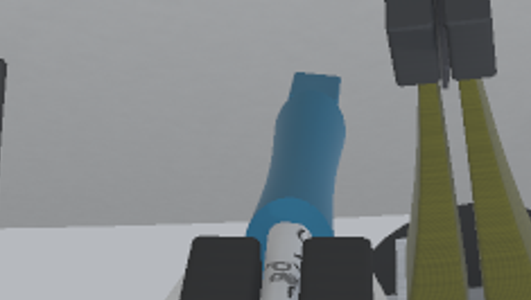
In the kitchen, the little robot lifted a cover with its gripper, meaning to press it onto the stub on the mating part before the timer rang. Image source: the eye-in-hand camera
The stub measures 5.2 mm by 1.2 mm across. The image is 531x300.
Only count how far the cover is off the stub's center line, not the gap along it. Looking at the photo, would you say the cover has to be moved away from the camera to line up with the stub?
No
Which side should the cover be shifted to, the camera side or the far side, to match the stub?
The camera side, 2.7 mm.
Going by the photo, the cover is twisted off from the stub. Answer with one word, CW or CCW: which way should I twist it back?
CCW
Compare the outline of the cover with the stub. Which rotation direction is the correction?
Counterclockwise
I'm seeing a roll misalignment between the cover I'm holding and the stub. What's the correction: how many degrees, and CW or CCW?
5.6° CCW
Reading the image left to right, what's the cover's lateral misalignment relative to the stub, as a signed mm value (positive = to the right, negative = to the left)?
-23.7 mm
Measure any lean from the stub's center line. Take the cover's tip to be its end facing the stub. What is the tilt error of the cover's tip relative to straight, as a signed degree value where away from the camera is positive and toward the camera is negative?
+21.3°
